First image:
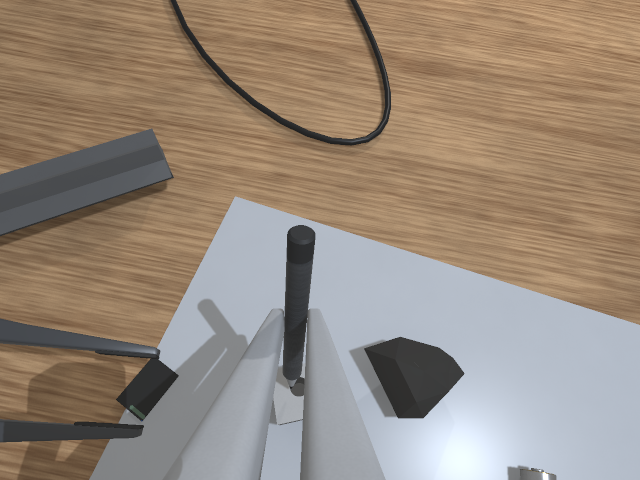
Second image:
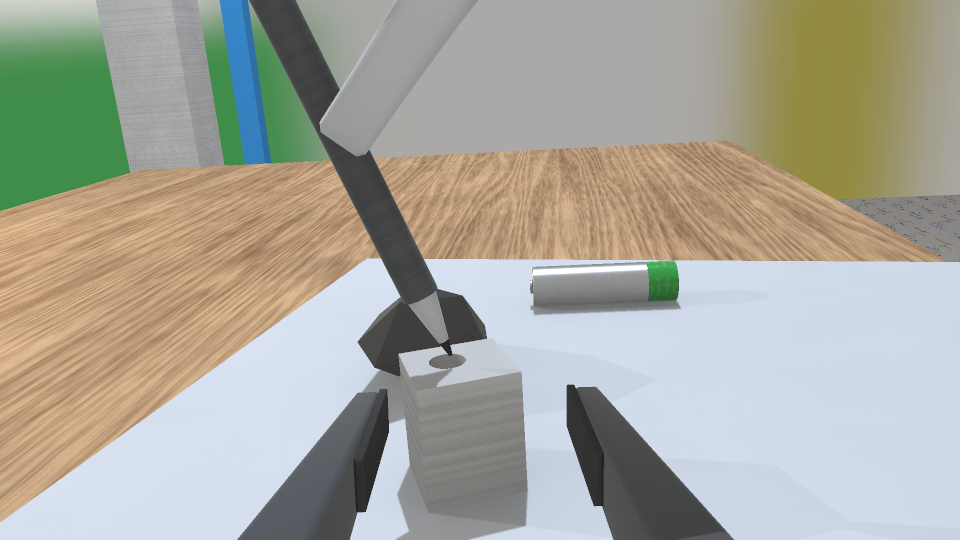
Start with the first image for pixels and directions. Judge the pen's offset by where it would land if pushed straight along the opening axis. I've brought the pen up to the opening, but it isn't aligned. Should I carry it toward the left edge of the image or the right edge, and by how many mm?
The right edge, 4.4 mm

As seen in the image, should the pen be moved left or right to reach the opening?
Right

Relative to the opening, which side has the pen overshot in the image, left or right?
Left

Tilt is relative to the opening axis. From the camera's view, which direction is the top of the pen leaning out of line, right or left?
Right

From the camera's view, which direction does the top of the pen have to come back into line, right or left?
Left

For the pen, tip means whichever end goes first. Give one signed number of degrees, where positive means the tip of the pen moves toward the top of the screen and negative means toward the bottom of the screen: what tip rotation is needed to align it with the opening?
21

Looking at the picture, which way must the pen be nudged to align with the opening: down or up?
Up
